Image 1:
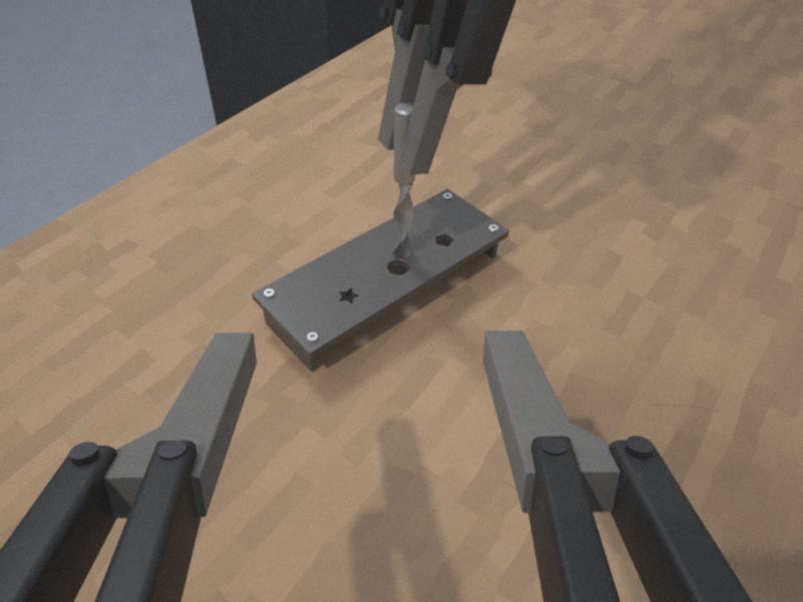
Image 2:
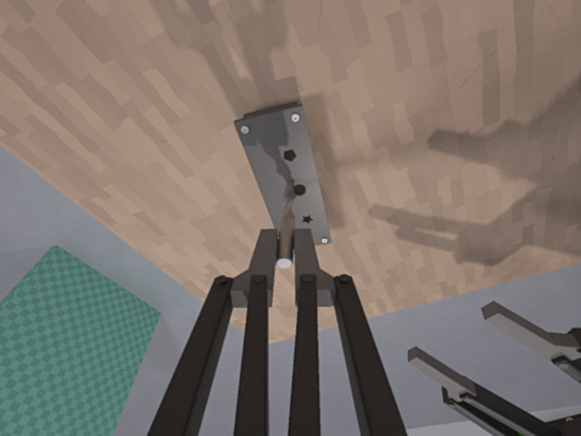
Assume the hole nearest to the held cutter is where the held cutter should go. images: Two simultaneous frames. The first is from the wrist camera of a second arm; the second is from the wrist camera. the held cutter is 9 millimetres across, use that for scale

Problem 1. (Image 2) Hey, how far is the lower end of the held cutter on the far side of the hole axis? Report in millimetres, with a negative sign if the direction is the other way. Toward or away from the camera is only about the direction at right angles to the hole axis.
-5.4
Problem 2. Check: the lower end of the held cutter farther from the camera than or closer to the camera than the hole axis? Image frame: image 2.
Closer
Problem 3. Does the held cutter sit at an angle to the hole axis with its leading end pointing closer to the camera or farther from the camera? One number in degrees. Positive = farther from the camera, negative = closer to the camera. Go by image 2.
+0.8
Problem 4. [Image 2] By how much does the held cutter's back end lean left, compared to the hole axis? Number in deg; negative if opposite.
+2.5
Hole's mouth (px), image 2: [299, 190]
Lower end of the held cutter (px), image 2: [290, 184]
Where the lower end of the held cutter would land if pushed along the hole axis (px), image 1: [402, 254]
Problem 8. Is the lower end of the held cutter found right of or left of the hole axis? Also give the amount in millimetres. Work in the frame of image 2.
6.1 mm left
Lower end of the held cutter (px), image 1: [402, 253]
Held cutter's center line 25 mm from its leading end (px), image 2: [288, 205]
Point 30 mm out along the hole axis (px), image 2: [300, 216]
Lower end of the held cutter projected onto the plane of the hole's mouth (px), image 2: [290, 184]
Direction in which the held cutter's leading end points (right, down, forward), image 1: [-0.01, 0.72, 0.70]
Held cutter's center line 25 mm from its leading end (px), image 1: [403, 209]
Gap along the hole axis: 0.6 mm
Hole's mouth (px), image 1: [398, 266]
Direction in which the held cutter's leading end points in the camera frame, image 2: [0.03, -0.63, 0.78]
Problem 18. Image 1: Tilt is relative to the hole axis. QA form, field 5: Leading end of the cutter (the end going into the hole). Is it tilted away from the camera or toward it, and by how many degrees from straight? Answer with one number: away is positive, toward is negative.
-2.6°
